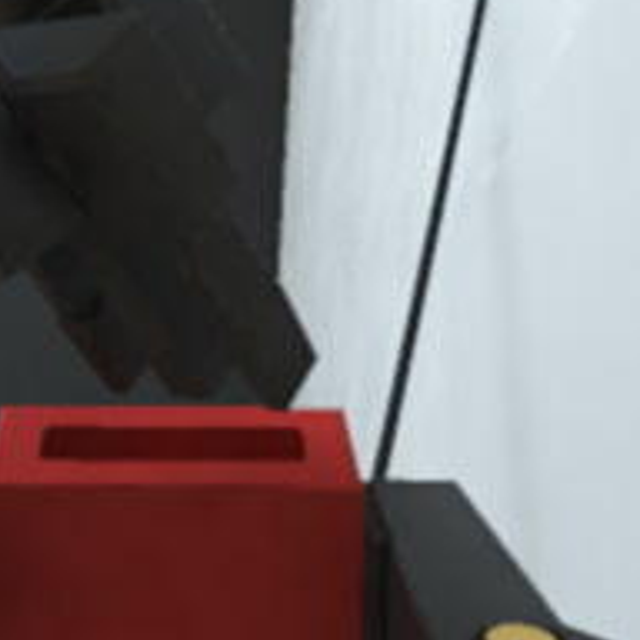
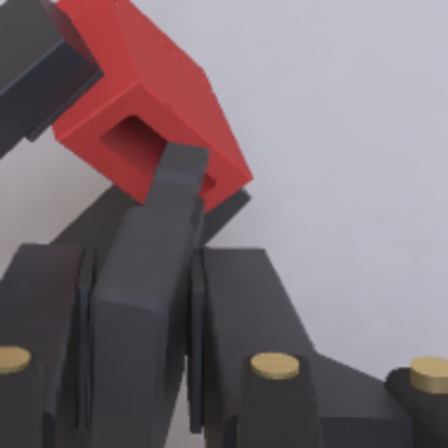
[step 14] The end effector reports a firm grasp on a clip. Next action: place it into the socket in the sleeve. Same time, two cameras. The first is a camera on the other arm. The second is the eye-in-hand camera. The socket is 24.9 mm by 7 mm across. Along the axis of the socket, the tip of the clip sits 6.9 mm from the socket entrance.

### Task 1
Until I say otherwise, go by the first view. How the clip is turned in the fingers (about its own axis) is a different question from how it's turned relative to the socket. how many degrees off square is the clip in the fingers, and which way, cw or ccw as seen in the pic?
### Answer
2° cw
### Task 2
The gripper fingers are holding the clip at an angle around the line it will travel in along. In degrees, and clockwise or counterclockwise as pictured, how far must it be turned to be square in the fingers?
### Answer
2 degrees, counterclockwise
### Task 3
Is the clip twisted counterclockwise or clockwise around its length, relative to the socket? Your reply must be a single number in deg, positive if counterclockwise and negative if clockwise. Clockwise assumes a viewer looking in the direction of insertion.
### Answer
-38
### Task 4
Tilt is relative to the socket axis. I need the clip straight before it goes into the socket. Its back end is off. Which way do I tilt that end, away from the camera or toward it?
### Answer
Away from the camera.
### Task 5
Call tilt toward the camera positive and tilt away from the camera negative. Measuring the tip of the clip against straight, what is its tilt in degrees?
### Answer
-16°
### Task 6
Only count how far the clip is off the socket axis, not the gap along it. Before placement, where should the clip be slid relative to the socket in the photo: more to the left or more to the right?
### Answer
It should be slid more to the left.
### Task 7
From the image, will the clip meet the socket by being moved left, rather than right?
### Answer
Yes
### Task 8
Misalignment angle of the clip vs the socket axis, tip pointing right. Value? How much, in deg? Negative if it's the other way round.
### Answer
28
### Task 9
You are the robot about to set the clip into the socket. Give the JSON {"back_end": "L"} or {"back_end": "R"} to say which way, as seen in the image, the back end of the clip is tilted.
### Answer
{"back_end": "L"}
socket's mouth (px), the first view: (172, 443)
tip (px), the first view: (210, 375)
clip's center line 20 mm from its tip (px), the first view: (106, 215)
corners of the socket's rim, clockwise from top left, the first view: (43, 425), (302, 426), (308, 461), (36, 460)
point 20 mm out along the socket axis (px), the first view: (173, 239)
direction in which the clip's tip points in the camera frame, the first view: [0.47, 0.79, 0.38]
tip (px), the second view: (184, 205)
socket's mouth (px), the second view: (160, 162)
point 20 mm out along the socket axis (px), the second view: (198, 265)
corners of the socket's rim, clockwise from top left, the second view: (96, 138), (133, 112), (219, 183), (185, 207)
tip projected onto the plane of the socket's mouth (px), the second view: (171, 172)
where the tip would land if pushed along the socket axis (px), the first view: (210, 444)
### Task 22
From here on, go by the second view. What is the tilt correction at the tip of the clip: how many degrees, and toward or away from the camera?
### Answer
22° toward the camera
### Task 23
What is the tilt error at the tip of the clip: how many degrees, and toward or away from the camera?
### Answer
22° away from the camera
